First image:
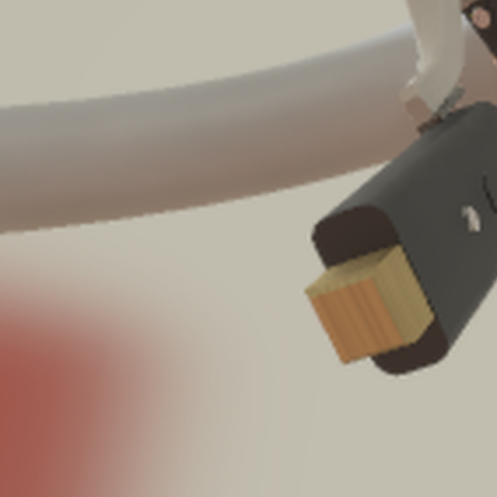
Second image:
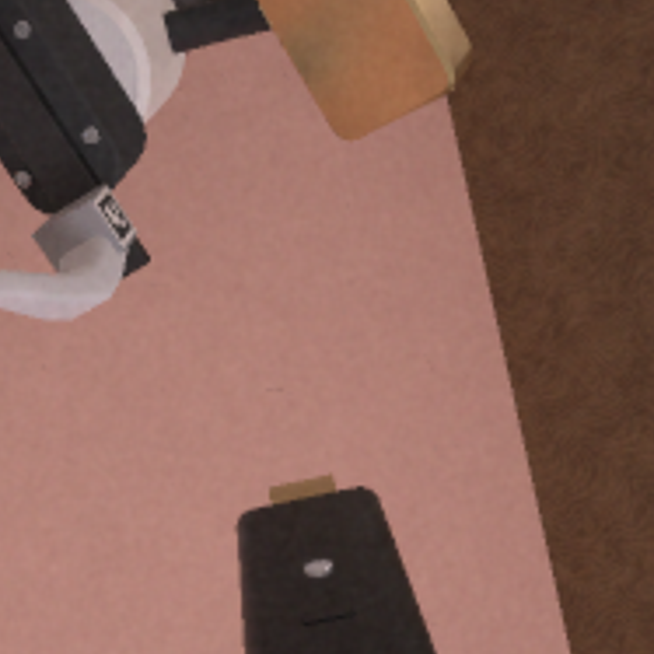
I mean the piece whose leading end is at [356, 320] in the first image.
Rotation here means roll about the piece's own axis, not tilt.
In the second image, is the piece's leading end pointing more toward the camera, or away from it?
Away
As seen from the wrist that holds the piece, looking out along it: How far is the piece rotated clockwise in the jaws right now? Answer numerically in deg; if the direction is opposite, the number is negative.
-14
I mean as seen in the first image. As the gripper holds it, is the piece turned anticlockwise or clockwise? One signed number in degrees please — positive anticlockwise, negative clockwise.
-14
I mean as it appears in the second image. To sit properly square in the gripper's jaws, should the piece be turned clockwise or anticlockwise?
Clockwise
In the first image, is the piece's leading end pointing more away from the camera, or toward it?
Toward
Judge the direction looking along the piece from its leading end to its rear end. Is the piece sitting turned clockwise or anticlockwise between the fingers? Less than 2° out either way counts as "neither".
Clockwise
